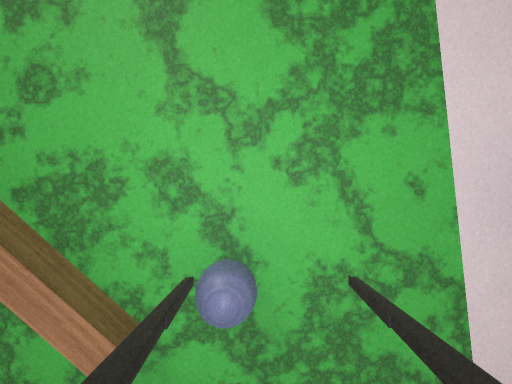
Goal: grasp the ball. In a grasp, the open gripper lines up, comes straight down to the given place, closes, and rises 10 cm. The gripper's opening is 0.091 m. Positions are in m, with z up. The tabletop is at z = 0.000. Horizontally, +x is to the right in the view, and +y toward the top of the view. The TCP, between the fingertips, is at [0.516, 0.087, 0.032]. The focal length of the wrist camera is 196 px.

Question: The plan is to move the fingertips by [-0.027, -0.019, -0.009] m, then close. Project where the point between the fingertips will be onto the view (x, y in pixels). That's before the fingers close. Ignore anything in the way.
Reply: [227, 303]

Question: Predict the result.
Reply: It's held firmly, and lifts cleanly.

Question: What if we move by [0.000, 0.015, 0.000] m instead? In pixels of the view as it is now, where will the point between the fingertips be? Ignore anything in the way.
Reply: [271, 256]

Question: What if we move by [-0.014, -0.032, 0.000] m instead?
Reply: [247, 333]

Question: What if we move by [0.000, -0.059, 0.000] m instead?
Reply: [270, 376]

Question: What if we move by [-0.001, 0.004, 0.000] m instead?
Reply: [270, 274]
